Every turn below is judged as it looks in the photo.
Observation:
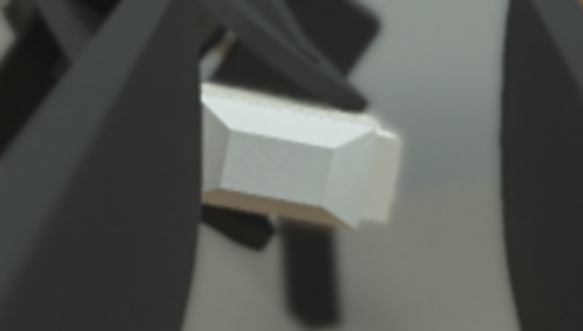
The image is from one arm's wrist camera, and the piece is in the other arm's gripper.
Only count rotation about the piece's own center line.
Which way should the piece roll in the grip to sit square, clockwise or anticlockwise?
clockwise
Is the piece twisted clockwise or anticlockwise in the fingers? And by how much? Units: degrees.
anticlockwise, 25°
